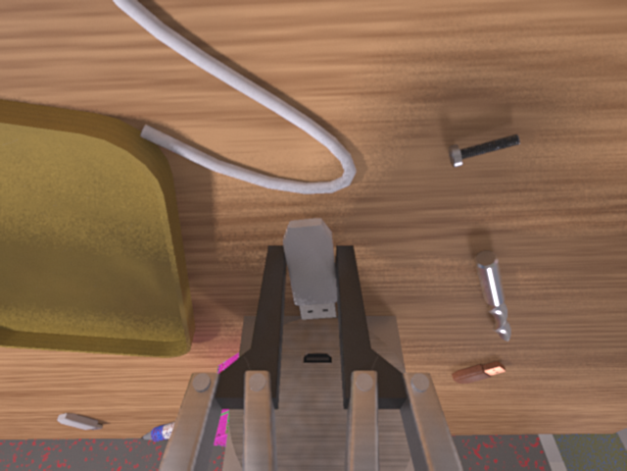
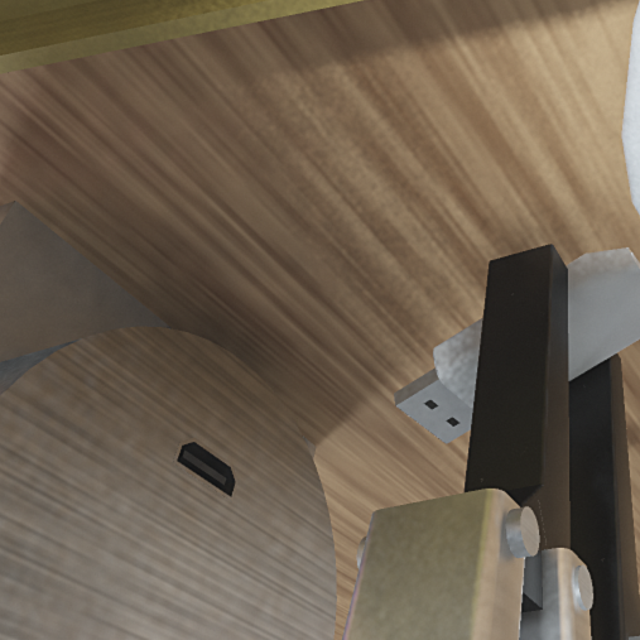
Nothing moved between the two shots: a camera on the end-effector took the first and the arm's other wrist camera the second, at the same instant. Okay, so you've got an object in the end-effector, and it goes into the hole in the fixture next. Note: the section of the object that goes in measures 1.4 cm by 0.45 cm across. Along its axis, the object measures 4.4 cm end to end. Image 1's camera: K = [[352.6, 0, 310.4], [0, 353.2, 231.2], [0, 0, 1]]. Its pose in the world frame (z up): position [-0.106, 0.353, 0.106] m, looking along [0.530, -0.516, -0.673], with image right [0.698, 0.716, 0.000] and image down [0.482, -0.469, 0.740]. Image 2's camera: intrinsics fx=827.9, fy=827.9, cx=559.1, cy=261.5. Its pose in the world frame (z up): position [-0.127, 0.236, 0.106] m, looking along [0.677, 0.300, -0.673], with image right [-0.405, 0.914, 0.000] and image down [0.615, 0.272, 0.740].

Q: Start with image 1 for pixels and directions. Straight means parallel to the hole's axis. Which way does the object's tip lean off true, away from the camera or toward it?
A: Toward
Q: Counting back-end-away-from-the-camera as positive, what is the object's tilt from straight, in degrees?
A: 16 degrees
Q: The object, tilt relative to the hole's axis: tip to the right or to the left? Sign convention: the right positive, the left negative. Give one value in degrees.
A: 8
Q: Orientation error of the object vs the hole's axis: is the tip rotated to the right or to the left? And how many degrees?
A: right, 8°
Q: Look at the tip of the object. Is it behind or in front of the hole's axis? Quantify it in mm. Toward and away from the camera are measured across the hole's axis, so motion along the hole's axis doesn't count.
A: behind, 1 mm
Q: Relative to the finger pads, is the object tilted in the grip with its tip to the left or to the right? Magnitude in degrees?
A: right, 7°
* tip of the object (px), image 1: [318, 314]
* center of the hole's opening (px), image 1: [317, 358]
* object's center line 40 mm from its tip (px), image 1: [306, 233]
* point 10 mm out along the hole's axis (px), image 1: [317, 349]
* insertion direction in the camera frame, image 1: [0.00, 0.67, 0.74]
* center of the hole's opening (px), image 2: [208, 467]
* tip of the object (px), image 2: [419, 415]
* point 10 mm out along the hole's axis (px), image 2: [254, 456]
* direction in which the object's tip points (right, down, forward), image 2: [-0.84, 0.52, 0.15]
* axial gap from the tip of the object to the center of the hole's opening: 43 mm
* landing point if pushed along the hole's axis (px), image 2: [210, 463]
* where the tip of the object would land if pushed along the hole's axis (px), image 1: [317, 356]
